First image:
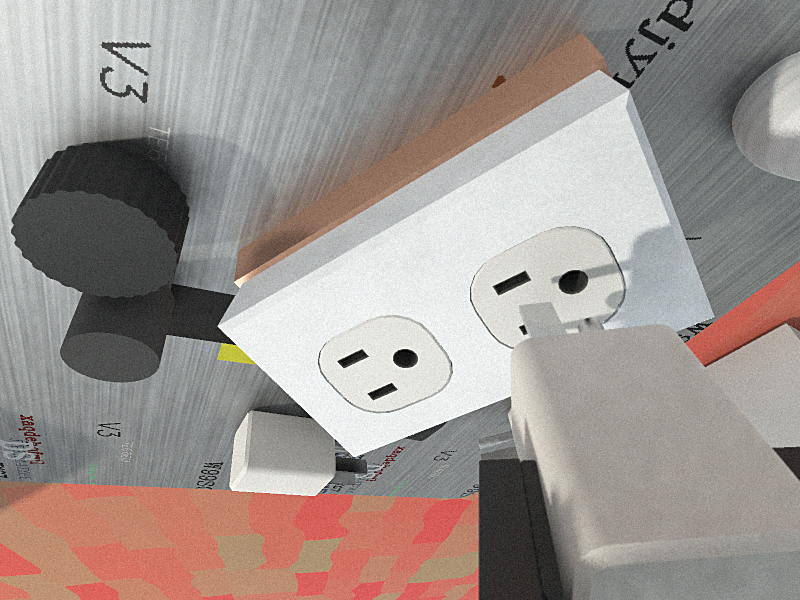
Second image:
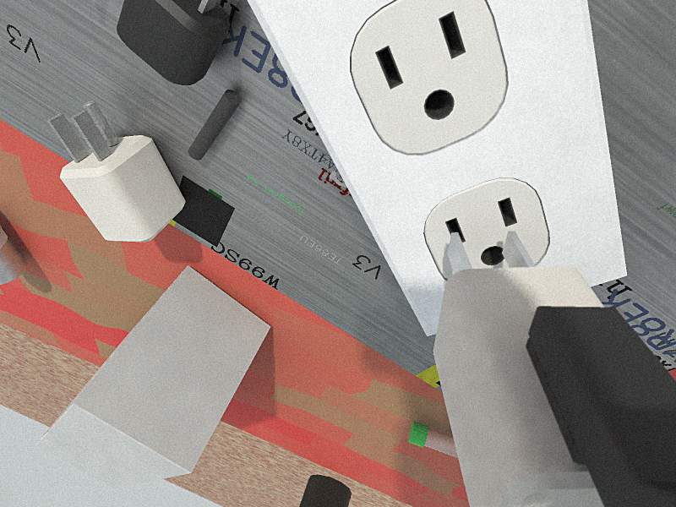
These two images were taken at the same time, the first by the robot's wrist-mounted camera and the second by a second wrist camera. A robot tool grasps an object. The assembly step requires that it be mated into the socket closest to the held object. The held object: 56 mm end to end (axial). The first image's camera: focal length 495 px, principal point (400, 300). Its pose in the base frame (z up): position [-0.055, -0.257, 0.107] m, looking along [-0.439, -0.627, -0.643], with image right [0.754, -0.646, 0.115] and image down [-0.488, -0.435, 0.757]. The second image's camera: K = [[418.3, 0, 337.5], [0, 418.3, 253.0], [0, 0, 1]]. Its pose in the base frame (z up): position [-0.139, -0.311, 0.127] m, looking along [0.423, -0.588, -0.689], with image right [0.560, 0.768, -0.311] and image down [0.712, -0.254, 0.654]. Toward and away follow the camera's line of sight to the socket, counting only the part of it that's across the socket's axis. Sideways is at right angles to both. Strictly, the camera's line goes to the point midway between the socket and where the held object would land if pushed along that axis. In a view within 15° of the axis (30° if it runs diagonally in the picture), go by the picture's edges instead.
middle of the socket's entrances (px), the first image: (546, 294)
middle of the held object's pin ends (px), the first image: (559, 328)
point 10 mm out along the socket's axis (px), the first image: (556, 322)
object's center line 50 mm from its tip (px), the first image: (674, 565)
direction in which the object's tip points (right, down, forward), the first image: [0.00, -0.52, 0.86]
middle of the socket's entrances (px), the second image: (486, 238)
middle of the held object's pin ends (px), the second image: (475, 259)
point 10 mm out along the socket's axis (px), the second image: (497, 262)
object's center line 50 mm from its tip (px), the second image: (570, 481)
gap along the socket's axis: 7 mm
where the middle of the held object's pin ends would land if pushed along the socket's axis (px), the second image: (469, 242)
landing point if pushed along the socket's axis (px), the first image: (552, 309)
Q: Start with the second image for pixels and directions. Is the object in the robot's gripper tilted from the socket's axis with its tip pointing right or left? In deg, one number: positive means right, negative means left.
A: -1
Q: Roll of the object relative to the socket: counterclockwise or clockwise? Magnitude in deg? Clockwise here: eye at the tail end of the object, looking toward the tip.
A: clockwise, 25 degrees
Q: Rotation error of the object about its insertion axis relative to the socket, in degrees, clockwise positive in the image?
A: +25
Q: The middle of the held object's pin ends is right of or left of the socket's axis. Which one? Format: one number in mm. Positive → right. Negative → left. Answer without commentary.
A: -4
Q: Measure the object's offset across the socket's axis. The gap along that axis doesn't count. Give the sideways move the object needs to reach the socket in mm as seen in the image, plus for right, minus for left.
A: +4 mm
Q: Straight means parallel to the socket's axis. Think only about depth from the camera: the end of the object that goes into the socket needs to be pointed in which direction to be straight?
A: Away from the camera
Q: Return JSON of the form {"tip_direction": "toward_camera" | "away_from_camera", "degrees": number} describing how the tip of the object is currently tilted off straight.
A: {"tip_direction": "toward_camera", "degrees": 5}
